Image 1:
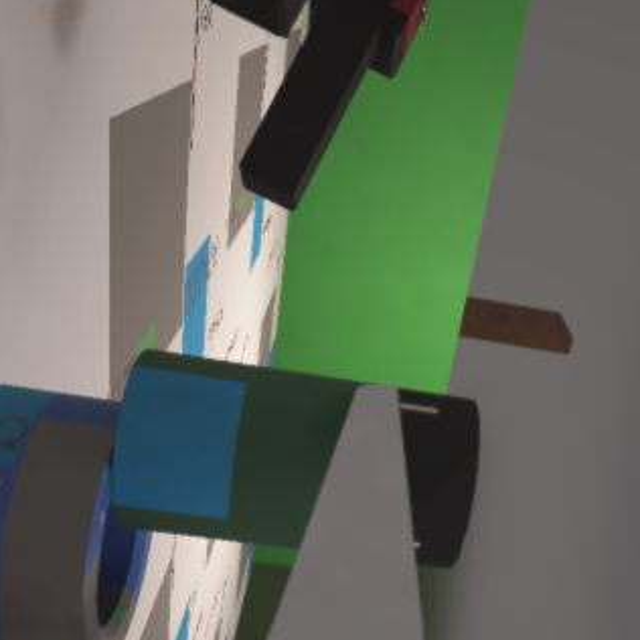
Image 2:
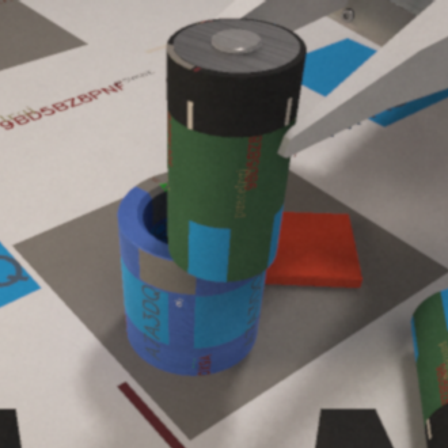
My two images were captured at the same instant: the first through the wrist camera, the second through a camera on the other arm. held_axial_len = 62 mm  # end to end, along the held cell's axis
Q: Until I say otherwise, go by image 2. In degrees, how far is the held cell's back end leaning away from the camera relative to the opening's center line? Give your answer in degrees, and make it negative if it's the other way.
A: 0

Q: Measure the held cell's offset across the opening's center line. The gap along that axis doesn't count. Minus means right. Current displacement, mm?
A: -9.0 mm

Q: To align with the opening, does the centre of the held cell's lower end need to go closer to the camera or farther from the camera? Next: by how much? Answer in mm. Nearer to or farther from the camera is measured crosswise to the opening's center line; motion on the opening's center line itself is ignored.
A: Farther, 17.4 mm

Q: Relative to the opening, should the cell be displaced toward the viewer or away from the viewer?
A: Away from the viewer
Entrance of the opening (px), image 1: (126, 537)
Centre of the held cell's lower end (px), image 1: (135, 438)
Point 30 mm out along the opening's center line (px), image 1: (286, 557)
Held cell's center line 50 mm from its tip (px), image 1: (405, 476)
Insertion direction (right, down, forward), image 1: [-0.98, -0.14, -0.15]
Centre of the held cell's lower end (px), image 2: (222, 246)
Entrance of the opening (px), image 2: (195, 211)
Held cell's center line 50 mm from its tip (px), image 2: (233, 89)
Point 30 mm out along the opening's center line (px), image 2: (197, 126)
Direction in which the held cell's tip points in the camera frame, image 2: [0.01, 0.69, 0.73]
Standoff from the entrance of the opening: 0.2 mm
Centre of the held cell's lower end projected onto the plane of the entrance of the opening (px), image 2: (222, 246)
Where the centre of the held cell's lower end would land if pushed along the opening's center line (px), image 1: (134, 438)
